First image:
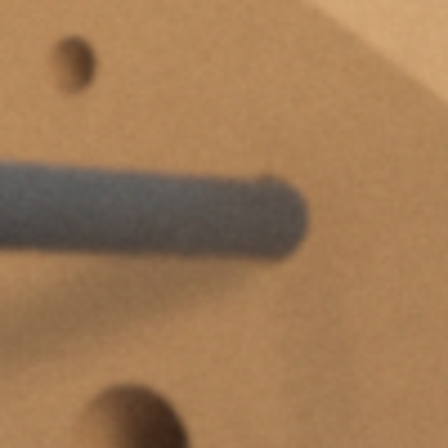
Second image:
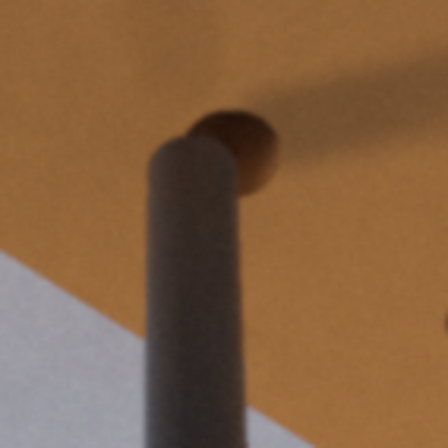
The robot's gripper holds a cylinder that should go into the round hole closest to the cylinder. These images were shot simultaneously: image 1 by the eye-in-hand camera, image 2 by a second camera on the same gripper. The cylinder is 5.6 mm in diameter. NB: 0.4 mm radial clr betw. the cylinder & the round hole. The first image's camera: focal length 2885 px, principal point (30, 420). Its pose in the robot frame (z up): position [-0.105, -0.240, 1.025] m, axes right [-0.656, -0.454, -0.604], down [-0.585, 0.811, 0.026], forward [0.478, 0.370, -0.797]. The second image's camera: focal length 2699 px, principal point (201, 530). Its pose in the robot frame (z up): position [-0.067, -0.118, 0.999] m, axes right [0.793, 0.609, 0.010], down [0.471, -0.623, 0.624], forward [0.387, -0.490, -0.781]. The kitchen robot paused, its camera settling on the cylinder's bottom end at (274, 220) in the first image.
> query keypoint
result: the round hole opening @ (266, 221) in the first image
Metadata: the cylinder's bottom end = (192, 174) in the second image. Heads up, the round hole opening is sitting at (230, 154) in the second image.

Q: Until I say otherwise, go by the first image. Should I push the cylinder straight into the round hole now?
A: No. Shift the cylinder 2.4 mm further from the camera. Then push it straight in.
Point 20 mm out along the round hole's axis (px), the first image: (97, 211)
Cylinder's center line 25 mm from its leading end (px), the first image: (55, 208)
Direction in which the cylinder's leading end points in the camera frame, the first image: [0.60, -0.03, 0.80]
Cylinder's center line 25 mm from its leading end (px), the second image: (195, 420)
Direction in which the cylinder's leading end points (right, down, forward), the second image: [-0.01, -0.62, 0.78]
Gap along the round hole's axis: 2.8 mm
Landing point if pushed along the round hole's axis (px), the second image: (191, 151)
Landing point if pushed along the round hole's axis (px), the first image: (295, 222)
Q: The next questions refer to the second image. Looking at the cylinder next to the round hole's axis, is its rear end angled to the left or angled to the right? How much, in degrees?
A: 0 degrees
